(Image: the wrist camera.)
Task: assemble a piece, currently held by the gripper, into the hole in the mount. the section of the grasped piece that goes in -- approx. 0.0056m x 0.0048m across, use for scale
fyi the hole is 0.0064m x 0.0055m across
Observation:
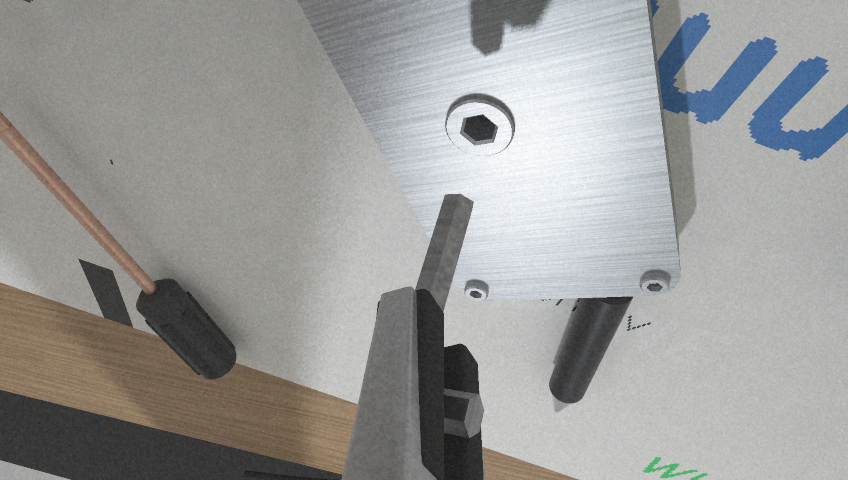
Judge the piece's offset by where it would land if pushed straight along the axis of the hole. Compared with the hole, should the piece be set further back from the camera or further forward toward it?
Further back
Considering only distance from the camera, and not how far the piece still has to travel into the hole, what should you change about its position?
Move it farther from the camera
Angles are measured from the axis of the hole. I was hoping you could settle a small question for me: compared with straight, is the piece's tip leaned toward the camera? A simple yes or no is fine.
Yes
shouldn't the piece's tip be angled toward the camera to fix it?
no
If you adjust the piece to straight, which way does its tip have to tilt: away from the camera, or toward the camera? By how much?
Away from the camera, 13 degrees
